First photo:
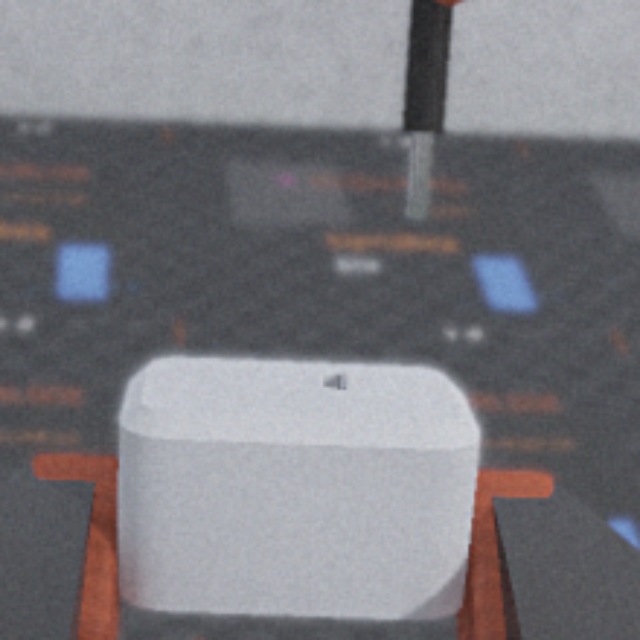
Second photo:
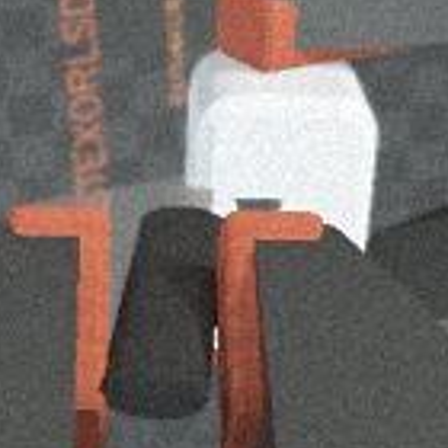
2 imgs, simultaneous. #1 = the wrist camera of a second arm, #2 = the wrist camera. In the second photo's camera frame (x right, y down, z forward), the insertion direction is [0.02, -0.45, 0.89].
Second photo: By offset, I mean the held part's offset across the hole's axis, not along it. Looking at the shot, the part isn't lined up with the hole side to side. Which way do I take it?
Right
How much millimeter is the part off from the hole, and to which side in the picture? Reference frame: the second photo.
6.0 mm to the left
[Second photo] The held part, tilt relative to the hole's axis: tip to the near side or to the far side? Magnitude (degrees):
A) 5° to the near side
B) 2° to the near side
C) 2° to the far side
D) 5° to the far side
C
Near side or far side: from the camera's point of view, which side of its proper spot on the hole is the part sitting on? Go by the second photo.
Near side
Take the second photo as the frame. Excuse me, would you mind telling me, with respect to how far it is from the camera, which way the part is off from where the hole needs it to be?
Too near the camera
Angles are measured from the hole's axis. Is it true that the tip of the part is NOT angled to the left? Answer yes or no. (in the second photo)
yes
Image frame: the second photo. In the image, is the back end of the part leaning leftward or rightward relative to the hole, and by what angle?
Leftward, 7°
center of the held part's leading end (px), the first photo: [416, 217]
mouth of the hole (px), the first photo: [334, 379]
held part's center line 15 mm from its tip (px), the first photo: [430, 28]
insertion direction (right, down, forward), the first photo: [-0.05, 0.93, 0.38]
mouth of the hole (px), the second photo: [258, 207]
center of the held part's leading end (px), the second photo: [190, 193]
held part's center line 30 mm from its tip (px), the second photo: [160, 353]
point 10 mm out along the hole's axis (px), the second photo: [267, 251]
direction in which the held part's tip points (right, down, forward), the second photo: [0.14, -0.44, 0.89]
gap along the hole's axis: 12.1 mm
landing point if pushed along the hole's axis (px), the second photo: [185, 144]
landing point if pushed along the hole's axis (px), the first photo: [404, 356]
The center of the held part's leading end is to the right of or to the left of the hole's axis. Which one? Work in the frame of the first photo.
right
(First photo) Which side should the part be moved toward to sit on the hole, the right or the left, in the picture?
left
